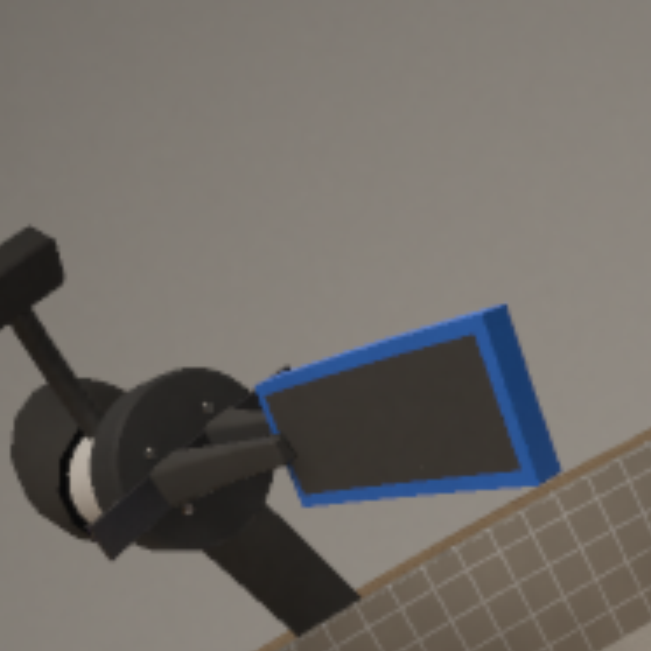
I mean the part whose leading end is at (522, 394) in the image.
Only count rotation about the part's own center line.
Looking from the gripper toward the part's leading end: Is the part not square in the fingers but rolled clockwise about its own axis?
no
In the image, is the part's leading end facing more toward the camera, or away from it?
toward
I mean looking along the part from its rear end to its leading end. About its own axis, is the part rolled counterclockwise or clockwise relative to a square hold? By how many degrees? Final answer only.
counterclockwise, 11°
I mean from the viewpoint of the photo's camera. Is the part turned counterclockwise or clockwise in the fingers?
clockwise
